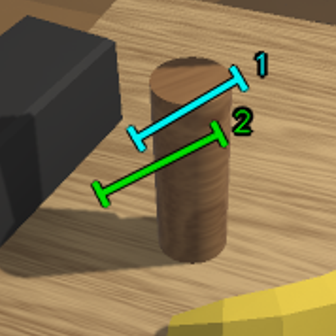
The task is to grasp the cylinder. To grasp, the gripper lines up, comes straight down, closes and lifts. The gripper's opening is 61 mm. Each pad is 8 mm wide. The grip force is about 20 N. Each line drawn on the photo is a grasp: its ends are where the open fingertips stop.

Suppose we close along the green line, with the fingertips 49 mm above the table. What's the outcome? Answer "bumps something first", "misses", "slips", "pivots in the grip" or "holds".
holds
